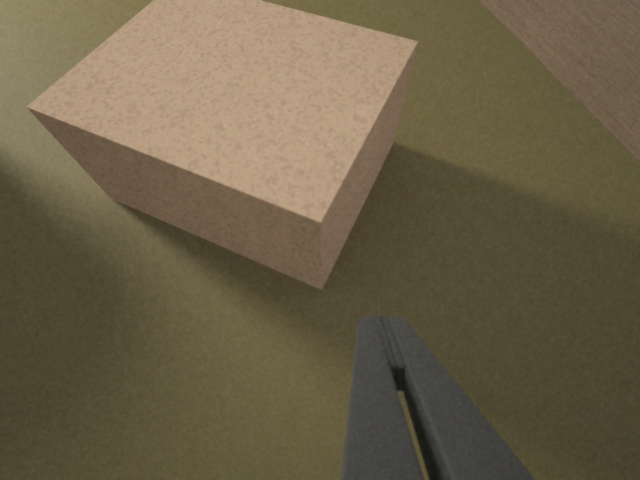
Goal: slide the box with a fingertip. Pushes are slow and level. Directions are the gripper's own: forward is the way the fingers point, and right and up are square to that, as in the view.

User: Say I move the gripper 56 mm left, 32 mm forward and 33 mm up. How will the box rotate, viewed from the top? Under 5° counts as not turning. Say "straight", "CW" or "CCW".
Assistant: straight
